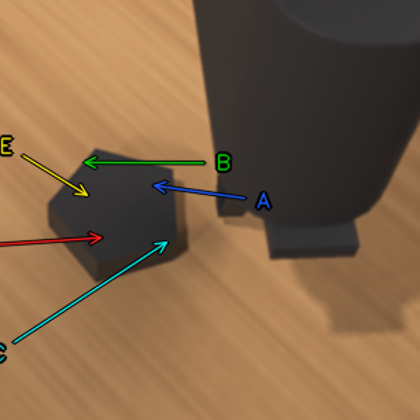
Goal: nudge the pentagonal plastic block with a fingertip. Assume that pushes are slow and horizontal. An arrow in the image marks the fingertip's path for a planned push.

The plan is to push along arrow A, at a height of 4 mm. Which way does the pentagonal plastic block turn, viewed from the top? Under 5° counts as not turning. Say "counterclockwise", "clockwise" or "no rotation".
counterclockwise

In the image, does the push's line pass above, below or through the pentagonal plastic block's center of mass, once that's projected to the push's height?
Above it

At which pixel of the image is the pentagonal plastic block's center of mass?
(117, 214)

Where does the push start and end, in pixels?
From (245, 198) to (154, 185)
